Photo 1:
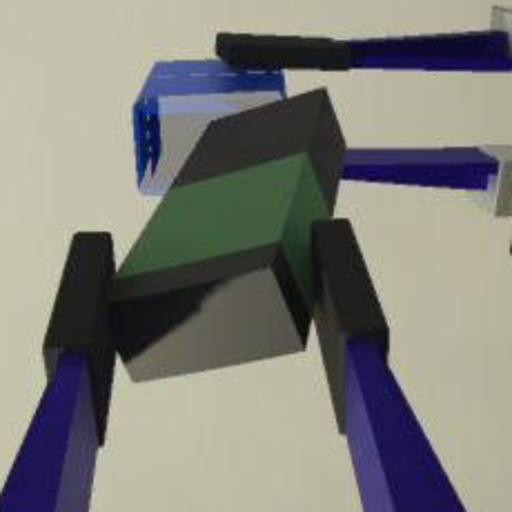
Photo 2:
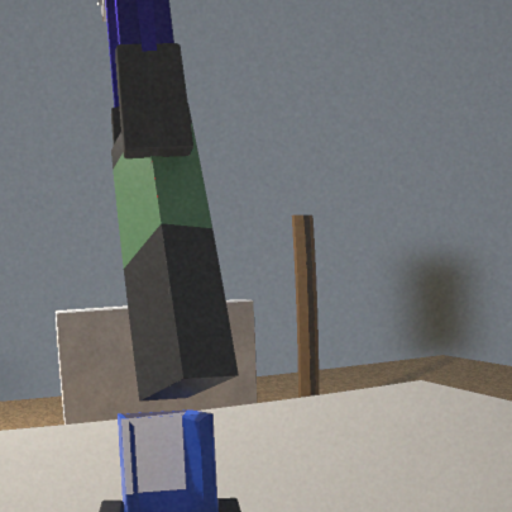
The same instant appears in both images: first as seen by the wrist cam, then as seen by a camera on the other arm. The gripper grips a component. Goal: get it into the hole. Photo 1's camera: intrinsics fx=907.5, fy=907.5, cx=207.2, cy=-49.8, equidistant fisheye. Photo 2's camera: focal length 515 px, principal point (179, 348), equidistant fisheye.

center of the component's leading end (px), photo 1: (278, 132)
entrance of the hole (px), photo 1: (211, 148)
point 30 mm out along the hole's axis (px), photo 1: (204, 194)
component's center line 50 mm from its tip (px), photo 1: (236, 236)
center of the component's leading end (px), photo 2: (185, 389)
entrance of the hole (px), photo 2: (160, 413)
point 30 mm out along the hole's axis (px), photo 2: (154, 305)
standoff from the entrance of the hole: 0.62 cm
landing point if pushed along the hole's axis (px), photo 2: (187, 414)
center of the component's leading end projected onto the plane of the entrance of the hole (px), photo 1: (277, 124)
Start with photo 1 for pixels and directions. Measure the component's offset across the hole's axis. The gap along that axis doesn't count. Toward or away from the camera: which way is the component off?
Toward the camera
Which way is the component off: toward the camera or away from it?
Toward the camera, 6.2 mm.
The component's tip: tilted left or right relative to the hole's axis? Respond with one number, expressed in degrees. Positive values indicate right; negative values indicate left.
+9
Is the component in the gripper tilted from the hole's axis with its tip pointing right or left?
right
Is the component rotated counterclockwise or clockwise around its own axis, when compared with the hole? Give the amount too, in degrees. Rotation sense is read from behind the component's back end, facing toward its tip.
counterclockwise, 18 degrees
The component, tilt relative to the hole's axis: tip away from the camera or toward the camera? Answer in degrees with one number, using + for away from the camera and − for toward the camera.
-4
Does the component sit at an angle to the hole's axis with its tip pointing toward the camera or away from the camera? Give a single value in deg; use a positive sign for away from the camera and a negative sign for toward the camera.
-4
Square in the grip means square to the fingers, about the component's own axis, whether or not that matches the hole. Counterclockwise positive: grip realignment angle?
-18°
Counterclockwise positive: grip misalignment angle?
+18°
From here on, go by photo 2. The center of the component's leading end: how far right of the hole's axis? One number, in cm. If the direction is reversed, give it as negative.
+0.69
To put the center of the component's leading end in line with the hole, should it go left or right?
left
